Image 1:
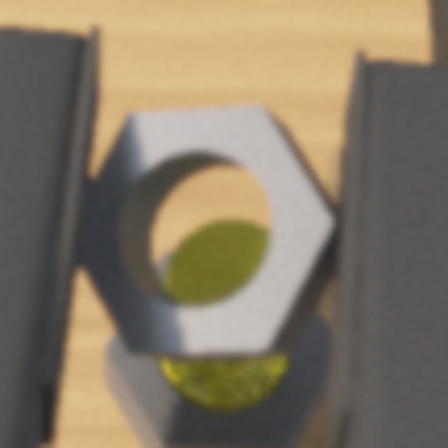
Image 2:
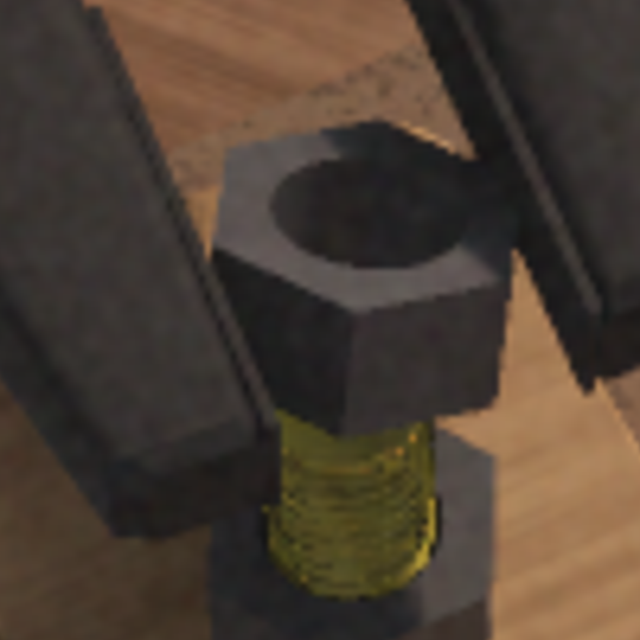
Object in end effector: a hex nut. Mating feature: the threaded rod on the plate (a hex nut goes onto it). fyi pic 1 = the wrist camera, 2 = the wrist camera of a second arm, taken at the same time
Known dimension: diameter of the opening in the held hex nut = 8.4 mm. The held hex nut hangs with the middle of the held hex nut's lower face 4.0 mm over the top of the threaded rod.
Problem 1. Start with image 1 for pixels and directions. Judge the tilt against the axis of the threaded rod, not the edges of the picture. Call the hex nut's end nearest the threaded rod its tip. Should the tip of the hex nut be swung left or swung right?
It should be swung left.
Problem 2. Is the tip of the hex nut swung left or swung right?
It's swung right.
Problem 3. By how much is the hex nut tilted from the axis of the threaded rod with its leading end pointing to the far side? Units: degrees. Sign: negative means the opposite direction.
19
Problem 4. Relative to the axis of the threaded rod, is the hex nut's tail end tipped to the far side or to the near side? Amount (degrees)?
near side, 19 deg
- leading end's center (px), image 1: (226, 242)
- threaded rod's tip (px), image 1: (232, 277)
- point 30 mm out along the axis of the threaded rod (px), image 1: (265, 15)
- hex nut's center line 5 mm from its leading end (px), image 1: (203, 232)
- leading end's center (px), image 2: (353, 345)
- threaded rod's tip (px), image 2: (341, 392)
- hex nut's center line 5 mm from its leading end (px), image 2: (364, 248)
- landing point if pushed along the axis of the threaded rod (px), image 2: (357, 394)
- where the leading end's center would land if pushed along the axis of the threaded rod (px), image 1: (222, 270)
